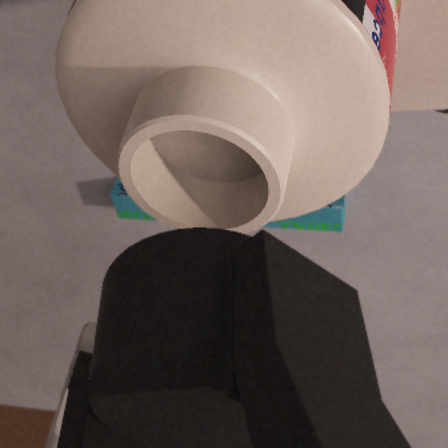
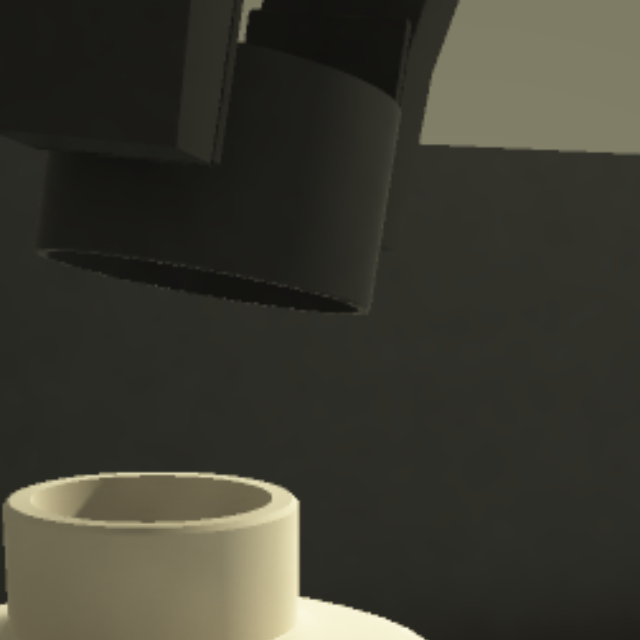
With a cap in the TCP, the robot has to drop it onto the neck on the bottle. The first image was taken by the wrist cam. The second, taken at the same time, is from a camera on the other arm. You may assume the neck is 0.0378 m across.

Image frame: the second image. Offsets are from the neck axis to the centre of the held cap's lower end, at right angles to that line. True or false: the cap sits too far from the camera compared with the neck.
False

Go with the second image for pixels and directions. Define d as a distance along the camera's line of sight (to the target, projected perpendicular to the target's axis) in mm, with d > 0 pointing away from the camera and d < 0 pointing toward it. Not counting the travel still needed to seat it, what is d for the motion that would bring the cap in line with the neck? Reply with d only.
3.1

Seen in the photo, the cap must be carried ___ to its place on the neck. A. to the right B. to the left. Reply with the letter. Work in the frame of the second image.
B

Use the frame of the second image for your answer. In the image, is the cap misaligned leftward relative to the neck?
No

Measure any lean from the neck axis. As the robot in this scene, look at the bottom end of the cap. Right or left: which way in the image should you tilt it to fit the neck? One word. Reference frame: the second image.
right

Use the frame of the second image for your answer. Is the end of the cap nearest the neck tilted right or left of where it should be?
left

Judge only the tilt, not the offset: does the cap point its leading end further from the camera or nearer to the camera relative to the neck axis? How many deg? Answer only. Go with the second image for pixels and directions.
Nearer, 8°

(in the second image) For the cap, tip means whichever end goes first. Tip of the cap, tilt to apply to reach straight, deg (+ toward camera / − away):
-8°
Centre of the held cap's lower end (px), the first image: (203,299)
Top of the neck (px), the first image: (199,183)
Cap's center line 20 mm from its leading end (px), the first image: (201,379)
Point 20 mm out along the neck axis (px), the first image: (179,253)
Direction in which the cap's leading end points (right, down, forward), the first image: [-0.01, -0.77, 0.64]
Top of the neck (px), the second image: (153,497)
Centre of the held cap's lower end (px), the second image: (204,284)
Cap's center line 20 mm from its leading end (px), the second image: (228,120)
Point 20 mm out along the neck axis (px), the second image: (149,341)
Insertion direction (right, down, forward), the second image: [-0.03, 0.96, 0.27]
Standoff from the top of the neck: 27.5 mm
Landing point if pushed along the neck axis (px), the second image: (208,501)
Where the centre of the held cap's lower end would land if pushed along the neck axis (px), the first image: (228,200)
